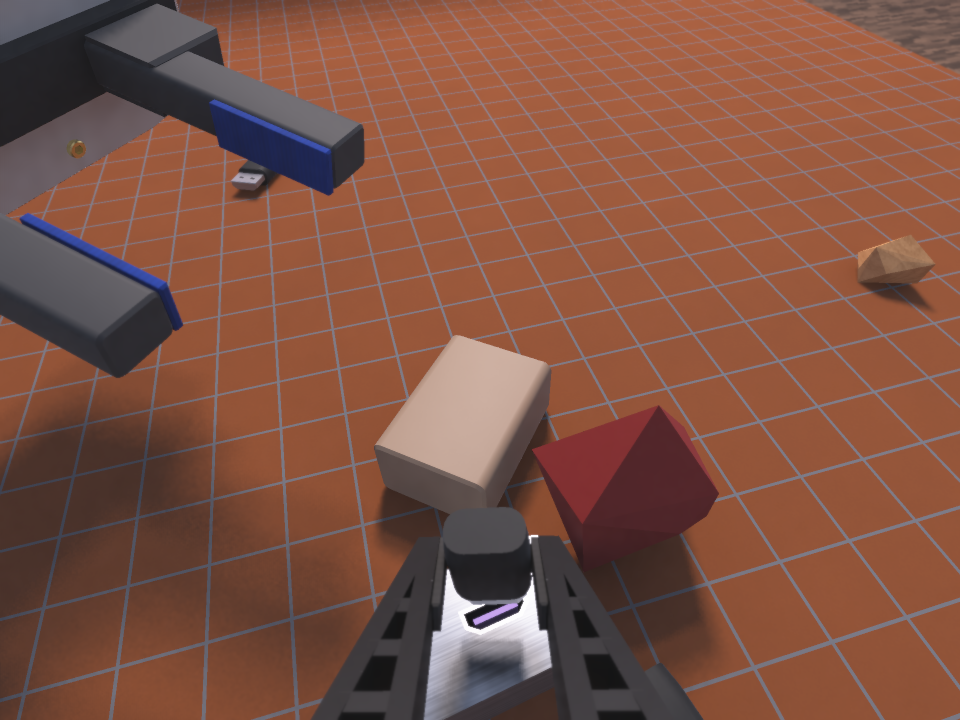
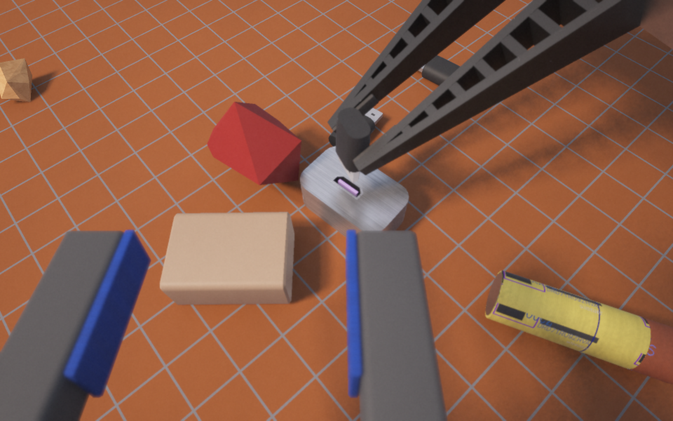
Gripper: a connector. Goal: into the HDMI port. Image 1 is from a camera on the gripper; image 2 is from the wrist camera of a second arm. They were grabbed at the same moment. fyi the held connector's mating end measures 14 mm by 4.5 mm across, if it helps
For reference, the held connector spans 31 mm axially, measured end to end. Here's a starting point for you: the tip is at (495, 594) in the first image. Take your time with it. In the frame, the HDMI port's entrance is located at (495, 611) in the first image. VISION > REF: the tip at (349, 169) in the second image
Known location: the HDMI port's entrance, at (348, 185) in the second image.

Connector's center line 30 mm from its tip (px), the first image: (484, 532)
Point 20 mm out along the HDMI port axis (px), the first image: (494, 575)
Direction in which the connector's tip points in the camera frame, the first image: [0.09, 0.66, 0.74]
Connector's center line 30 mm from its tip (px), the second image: (353, 124)
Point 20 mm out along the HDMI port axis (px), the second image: (348, 159)
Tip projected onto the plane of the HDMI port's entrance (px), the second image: (349, 184)
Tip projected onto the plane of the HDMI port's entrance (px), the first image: (496, 614)
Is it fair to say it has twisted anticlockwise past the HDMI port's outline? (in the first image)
No
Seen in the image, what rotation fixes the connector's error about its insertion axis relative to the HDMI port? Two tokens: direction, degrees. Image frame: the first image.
anticlockwise 23
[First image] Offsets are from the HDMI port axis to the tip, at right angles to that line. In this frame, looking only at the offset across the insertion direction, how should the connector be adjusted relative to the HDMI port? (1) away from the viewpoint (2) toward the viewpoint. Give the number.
1
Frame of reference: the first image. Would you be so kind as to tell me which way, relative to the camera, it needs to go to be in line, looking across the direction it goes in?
Away from the camera
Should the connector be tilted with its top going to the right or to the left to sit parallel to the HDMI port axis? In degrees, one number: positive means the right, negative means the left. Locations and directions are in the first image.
3
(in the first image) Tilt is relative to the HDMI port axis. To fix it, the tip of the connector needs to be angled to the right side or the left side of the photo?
It needs to be angled to the left side.
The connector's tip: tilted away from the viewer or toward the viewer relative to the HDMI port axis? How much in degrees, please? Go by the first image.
Away, 1°
